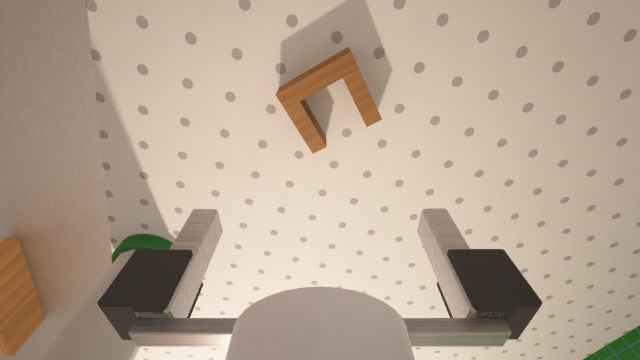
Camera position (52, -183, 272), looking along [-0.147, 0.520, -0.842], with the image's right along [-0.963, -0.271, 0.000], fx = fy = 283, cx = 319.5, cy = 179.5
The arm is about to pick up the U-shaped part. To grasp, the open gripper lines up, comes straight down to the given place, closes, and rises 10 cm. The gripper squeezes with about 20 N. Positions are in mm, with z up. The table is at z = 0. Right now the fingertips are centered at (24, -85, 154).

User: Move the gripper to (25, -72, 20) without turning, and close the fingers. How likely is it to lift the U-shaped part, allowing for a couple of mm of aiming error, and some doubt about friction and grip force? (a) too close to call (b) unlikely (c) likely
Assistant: c

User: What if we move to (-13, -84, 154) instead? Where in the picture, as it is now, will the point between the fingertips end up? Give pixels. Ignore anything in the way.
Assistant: (382, 235)

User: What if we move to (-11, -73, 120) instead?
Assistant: (363, 211)
